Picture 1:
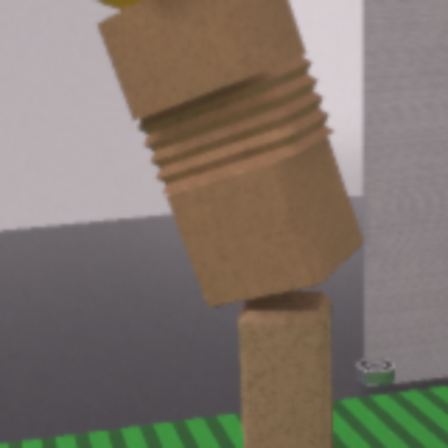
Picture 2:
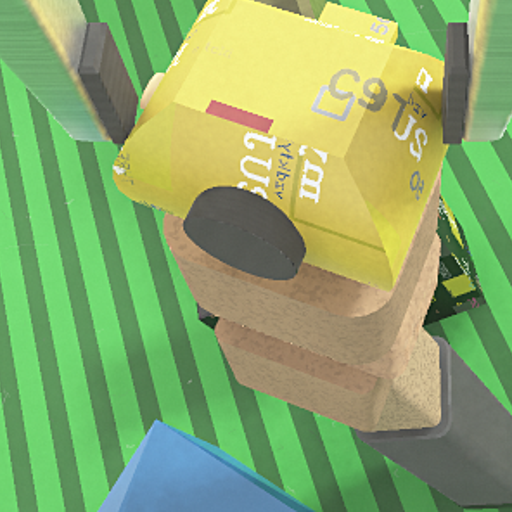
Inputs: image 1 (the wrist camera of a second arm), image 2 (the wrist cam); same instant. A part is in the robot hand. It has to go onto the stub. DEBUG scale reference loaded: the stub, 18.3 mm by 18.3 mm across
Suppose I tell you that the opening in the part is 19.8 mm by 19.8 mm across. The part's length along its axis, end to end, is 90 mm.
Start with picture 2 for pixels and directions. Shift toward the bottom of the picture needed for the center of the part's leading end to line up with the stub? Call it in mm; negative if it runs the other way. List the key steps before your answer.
Leading end at (330, 337), stub at (341, 335)
Gap along the axis ≈ 5.1 mm
Pushed straight on, it lands at (340, 345)
Its miss has a component of 9.9 px toward the bottom of the picture
Scale that way ≈ 5.28 px/mm
Offset = 9.9 / 5.28 = 1.9 mm
Final answer: -1.9

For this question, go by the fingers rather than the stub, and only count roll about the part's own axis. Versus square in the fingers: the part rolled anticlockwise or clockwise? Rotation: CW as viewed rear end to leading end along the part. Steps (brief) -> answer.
Across its leading end, its midline runs from (263, 312) to (400, 363)
Square in the fingers, that would run from (256, 337) to (404, 337)
So it's rolled about 20° clockwise
Final answer: Clockwise

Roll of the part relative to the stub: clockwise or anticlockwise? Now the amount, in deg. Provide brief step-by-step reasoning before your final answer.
Across its leading end, its midline runs from (263, 312) to (400, 363)
Matched to the stub, that would run from (256, 337) to (404, 337)
So it's rolled about 20° clockwise
Final answer: Clockwise, 20°

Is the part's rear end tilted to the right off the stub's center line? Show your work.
Leading end at (330, 337)
50 mm back along its center line: (311, 225)
If it were straight, that would be at (206, 232)
The difference has a component of 98.7 px to the right
At about 6.56 px/mm, that's 98.7 / 6.56 = 15.0 mm
Its rear end leans asin(15.0 / 50) = 17° that way, so its leading end points to the left
Final answer: Yes
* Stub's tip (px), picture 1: (285, 300)
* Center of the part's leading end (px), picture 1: (286, 274)
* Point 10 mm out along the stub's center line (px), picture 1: (284, 254)
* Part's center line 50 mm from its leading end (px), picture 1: (205, 45)
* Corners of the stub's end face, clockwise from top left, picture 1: (255, 291), (321, 291), (319, 310), (247, 310)
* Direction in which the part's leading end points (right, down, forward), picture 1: [0.36, 0.92, 0.17]
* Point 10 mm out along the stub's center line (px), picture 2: (322, 318)
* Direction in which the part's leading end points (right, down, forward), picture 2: [0.00, 0.53, 0.85]
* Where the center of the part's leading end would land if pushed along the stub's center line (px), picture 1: (287, 297)
